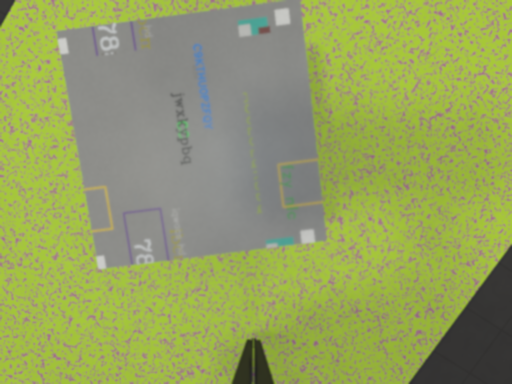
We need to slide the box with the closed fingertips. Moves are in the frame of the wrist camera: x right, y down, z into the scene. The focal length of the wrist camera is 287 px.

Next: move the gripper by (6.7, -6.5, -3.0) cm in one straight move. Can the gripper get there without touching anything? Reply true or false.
true
